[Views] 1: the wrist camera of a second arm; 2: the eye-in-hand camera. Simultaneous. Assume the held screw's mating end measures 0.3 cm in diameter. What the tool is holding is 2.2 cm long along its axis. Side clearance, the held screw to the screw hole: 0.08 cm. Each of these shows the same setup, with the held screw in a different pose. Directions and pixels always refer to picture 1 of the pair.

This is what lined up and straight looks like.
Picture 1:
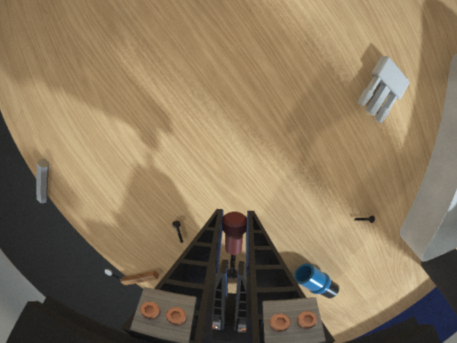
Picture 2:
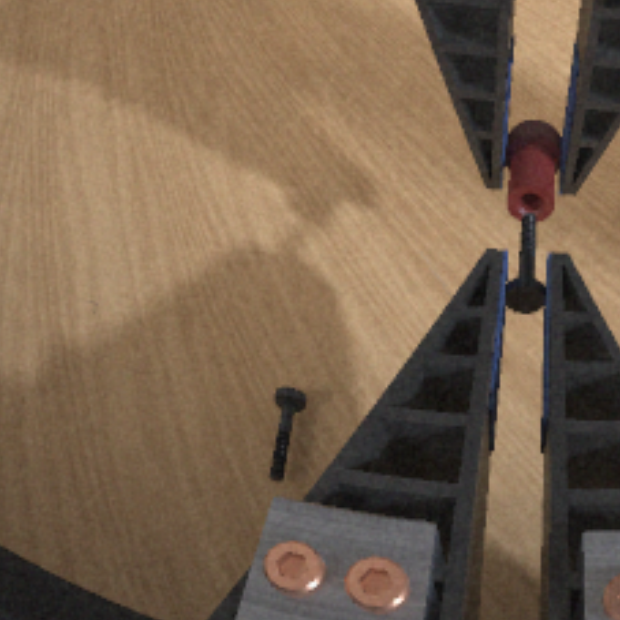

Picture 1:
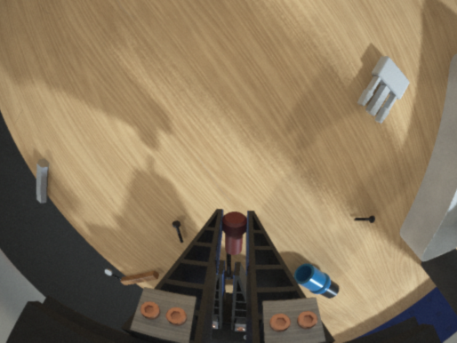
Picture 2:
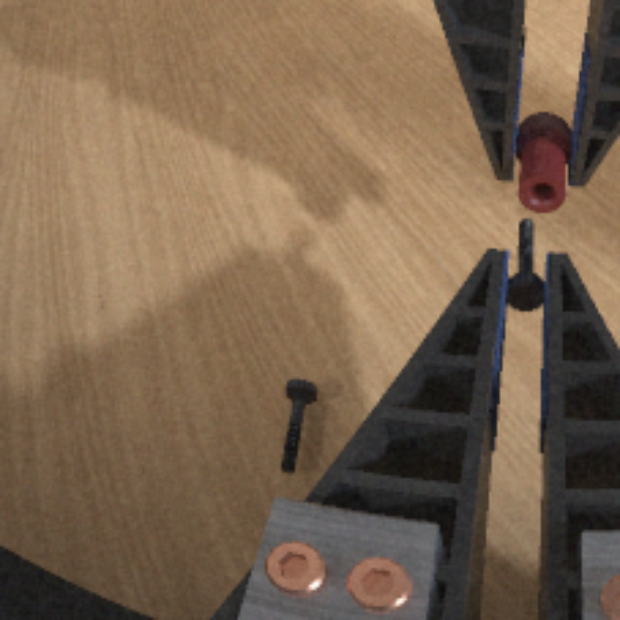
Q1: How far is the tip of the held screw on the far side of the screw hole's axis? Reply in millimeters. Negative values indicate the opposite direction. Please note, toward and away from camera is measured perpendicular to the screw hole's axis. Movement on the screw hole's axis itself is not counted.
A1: 3
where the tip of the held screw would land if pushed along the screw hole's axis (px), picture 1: [229, 245]
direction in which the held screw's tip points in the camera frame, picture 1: [0.04, -0.99, -0.15]

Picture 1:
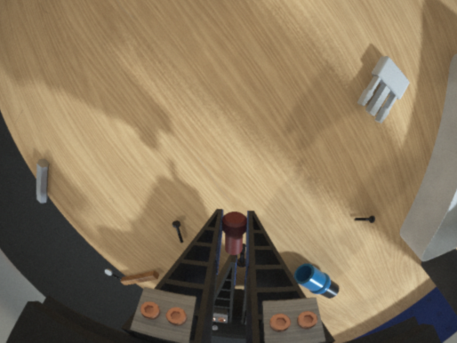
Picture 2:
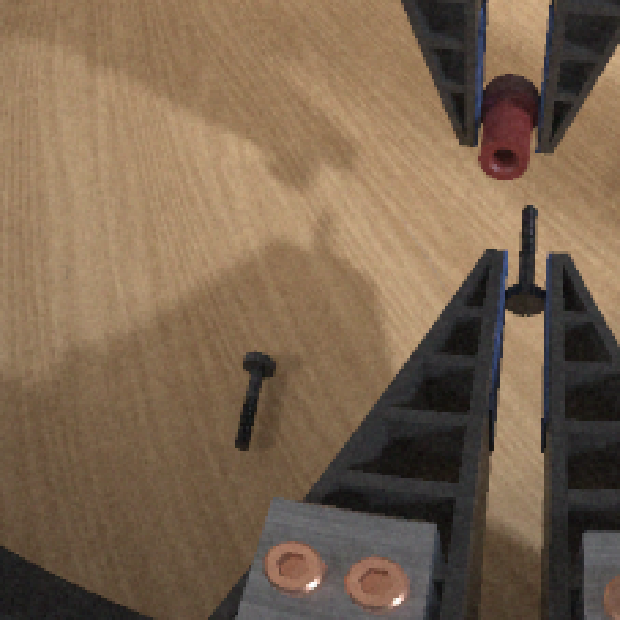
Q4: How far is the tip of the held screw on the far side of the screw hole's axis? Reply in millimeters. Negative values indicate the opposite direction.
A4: 8
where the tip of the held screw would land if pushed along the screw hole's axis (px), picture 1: [243, 240]
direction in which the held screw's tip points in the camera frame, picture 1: [0.06, -0.93, -0.37]

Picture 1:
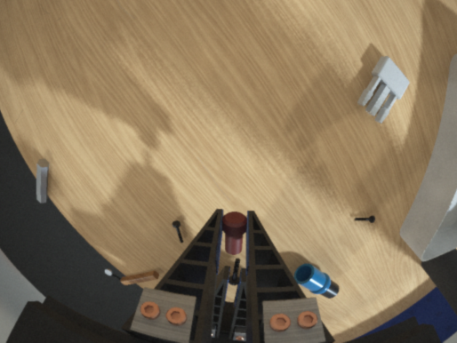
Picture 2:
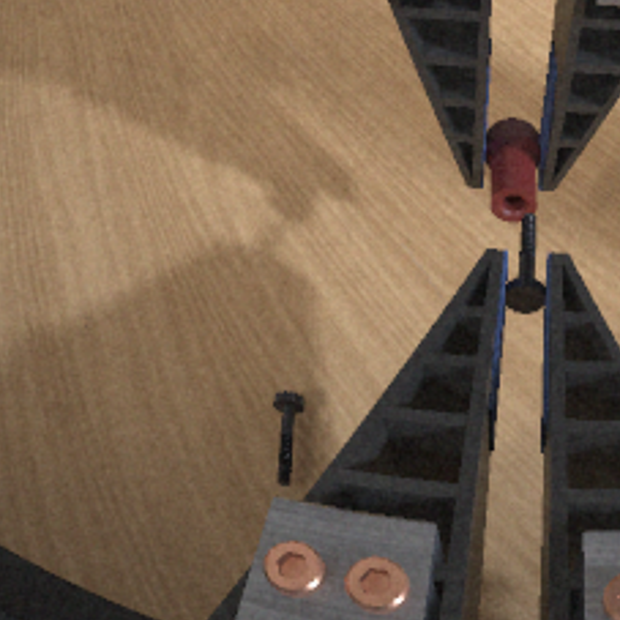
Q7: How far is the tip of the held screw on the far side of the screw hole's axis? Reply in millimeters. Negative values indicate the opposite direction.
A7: -3
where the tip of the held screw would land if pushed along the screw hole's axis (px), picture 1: [238, 252]
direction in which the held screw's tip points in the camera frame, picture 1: [0.14, -0.97, -0.20]

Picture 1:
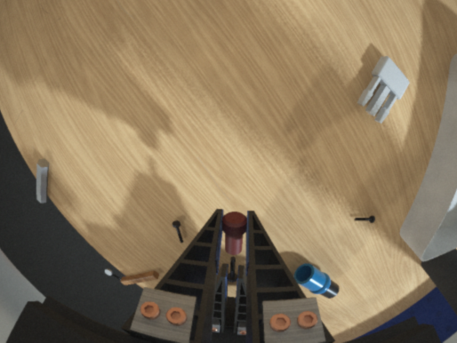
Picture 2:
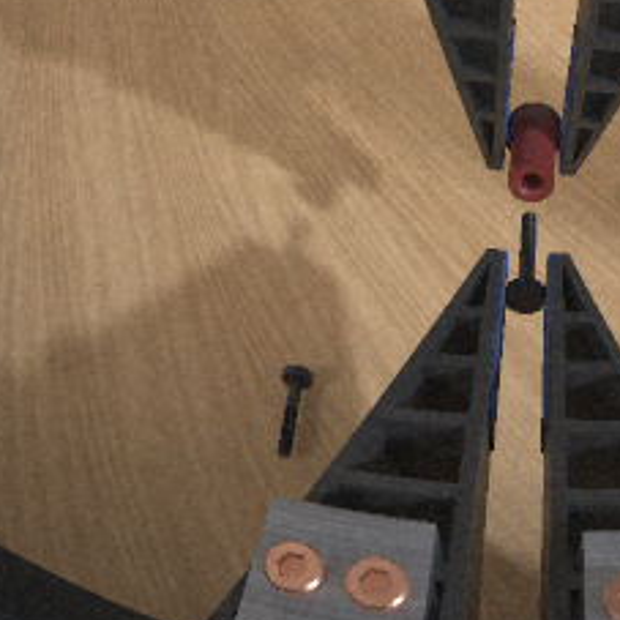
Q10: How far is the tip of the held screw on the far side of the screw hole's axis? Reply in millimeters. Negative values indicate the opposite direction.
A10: 1
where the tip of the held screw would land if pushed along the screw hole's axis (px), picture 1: [233, 247]
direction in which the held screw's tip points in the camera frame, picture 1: [0.07, -0.96, -0.26]
